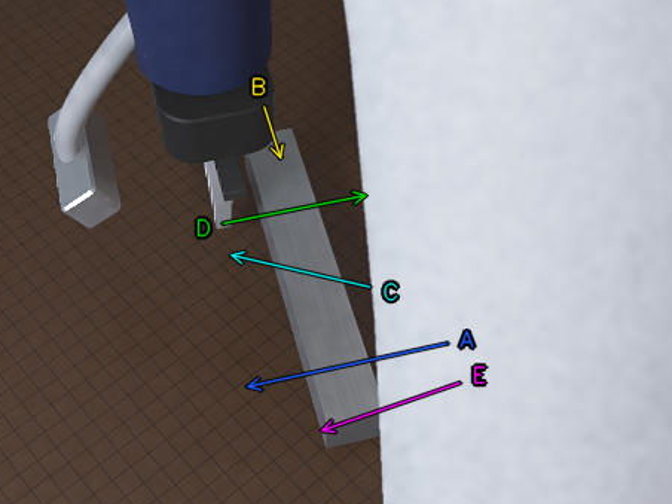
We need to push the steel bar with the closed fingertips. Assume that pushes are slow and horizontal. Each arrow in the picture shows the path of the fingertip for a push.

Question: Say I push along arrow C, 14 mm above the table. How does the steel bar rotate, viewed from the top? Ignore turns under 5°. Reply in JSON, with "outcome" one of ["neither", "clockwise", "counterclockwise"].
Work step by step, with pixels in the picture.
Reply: The push goes from [370, 286] to [231, 255].
In the picture, it goes mostly left.
The center of mass is at [307, 274].
The push's line passes through the center of mass.
Pushing left, through the center of mass, slides it with almost no turn.
Answer: {"outcome": "neither"}
